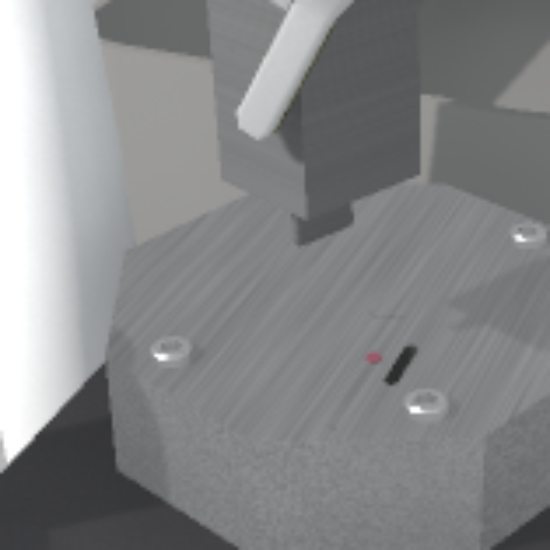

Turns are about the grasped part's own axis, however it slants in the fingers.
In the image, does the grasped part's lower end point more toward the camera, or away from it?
away

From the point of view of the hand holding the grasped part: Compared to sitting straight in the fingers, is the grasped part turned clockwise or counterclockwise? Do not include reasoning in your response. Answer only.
clockwise

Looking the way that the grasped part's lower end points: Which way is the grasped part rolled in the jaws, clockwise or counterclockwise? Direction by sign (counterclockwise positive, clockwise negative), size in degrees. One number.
-28
